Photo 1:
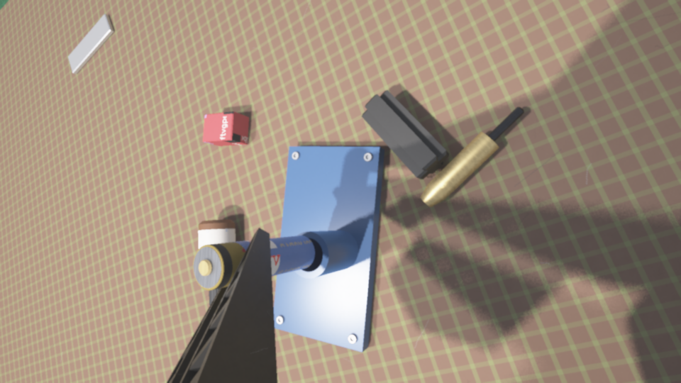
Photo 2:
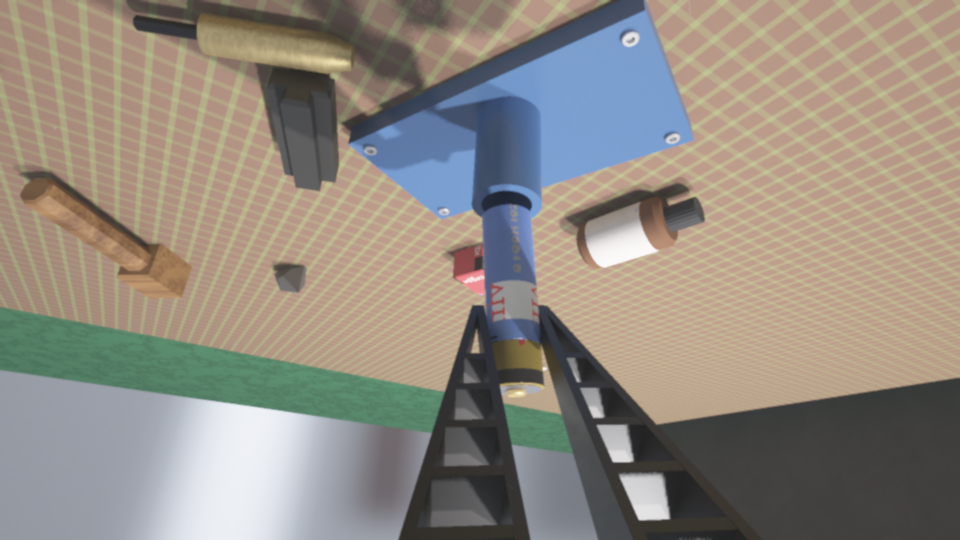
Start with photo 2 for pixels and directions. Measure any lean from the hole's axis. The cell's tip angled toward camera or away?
toward

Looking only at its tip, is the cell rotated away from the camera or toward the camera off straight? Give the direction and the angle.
Toward the camera, 3°

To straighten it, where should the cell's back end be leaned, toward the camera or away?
It should be leaned toward the camera.

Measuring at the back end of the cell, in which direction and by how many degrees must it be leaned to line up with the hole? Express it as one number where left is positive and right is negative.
+4°

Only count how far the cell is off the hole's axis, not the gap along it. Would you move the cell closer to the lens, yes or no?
Yes

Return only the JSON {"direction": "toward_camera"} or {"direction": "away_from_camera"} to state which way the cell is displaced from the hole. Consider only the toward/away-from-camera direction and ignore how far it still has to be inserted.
{"direction": "away_from_camera"}

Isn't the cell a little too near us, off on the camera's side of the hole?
No
